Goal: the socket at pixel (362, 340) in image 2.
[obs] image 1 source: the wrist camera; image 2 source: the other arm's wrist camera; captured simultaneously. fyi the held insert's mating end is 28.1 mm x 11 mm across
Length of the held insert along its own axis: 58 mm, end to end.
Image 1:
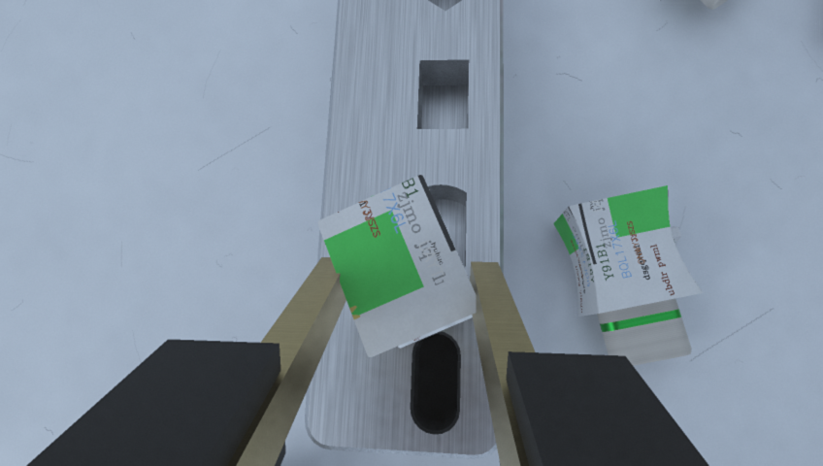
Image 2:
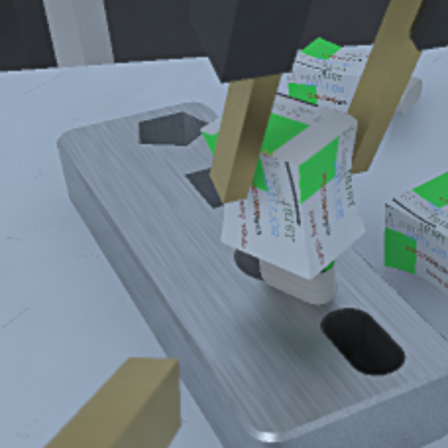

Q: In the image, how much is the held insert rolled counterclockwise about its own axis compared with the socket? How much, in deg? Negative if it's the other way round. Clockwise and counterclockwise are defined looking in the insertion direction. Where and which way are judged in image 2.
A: 25
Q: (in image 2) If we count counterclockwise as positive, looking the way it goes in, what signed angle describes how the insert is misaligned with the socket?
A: 25°
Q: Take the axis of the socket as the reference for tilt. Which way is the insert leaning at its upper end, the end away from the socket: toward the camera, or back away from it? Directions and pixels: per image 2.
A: Toward the camera
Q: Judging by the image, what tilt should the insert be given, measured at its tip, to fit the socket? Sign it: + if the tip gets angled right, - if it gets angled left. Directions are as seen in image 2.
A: -2°
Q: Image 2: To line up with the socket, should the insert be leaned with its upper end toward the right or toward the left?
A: Its upper end should be leaned toward the right.
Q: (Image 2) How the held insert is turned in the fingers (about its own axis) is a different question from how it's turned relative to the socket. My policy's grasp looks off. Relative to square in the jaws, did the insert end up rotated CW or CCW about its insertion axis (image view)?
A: CCW
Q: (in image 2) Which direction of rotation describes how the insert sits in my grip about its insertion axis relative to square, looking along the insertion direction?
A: Counterclockwise
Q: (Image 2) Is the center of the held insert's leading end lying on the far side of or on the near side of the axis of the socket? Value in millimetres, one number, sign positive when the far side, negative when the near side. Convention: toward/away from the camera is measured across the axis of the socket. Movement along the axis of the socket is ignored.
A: 28.2
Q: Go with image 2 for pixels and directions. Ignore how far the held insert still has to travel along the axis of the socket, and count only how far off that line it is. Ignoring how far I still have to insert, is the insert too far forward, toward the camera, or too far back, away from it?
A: It's too far back.
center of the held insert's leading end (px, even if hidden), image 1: (426, 282)
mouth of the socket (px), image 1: (435, 381)
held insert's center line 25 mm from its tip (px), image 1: (416, 276)
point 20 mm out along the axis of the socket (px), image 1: (432, 387)
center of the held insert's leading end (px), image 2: (298, 285)
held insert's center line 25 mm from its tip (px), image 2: (291, 221)
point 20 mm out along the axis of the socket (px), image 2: (361, 286)
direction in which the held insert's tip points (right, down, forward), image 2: [0.04, 0.75, 0.66]
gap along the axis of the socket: 0.7 mm
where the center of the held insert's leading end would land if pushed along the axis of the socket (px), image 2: (299, 286)
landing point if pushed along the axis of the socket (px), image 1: (426, 282)
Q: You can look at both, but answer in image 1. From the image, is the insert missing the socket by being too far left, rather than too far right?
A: Yes
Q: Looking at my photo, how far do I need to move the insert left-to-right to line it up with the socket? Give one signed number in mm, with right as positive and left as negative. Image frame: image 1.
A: +2.8 mm
